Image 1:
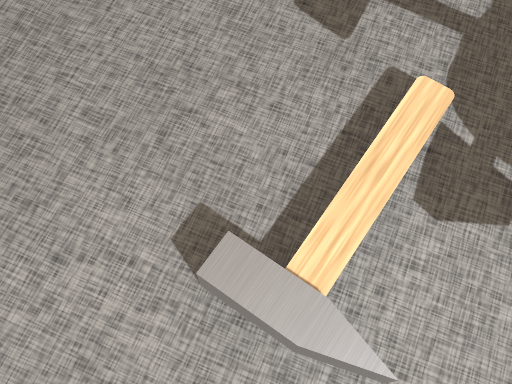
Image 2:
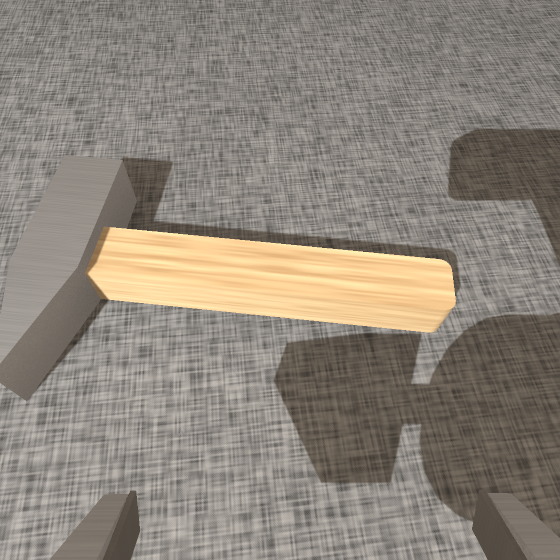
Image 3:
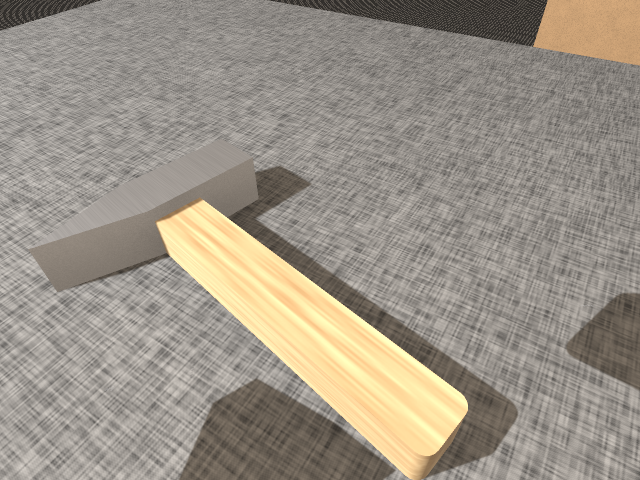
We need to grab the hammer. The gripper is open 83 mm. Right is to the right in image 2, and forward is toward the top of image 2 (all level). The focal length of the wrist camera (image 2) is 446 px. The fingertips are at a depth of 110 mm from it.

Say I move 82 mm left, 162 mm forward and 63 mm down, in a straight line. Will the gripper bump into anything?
Yes.

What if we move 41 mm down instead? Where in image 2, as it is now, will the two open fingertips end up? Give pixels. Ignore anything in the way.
[169, 523] and [425, 522]

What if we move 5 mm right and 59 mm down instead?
[193, 527] and [424, 526]
